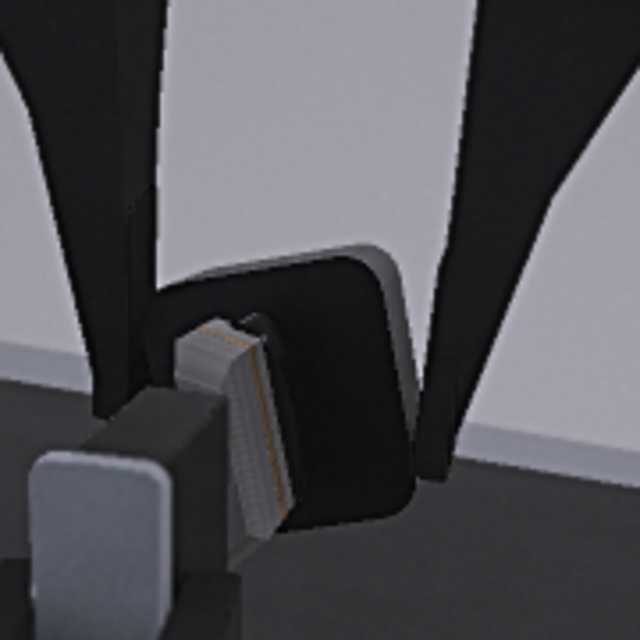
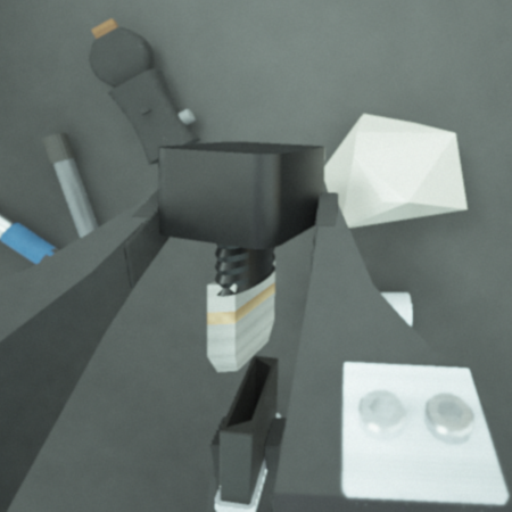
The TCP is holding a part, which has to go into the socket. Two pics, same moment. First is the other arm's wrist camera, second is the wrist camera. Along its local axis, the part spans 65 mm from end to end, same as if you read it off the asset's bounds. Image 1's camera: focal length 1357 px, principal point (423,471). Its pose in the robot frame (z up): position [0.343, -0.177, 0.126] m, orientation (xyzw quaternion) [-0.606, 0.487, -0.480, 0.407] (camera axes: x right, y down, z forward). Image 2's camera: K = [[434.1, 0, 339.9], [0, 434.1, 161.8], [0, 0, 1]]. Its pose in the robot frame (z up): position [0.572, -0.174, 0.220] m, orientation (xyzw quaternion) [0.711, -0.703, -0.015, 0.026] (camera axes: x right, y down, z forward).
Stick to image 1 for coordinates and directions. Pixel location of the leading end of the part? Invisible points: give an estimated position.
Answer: (214,467)

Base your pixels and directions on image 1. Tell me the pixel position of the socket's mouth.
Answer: (187,534)

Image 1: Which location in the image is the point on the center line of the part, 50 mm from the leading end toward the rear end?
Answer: (290,392)

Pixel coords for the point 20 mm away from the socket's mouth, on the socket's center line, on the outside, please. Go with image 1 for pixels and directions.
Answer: (234,471)

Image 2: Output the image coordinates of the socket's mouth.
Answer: (252,390)

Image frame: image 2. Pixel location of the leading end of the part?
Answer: (246,353)

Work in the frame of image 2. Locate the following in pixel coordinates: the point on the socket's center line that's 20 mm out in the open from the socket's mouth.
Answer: (253,336)

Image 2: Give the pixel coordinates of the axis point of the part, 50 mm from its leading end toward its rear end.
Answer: (248,196)

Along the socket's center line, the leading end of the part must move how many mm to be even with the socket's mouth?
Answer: 15.3 mm

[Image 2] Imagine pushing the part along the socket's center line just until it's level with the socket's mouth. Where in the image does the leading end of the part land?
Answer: (246,394)

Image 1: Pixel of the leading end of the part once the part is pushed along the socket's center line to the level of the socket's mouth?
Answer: (175,514)

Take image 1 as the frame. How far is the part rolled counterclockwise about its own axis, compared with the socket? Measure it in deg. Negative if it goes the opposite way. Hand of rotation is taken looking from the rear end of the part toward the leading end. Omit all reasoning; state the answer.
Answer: -14

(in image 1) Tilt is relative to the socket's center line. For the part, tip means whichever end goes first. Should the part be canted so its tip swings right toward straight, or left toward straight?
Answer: Left

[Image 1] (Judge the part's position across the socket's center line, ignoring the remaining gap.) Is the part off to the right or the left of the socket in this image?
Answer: The left

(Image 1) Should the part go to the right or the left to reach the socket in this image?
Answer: The right

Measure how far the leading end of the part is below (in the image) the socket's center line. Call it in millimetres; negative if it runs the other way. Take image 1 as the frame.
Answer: -2.3

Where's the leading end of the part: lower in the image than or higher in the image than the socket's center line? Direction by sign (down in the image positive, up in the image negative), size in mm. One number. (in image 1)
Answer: -2.3

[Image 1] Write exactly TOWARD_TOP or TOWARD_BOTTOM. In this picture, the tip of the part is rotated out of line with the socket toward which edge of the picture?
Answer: TOWARD_TOP
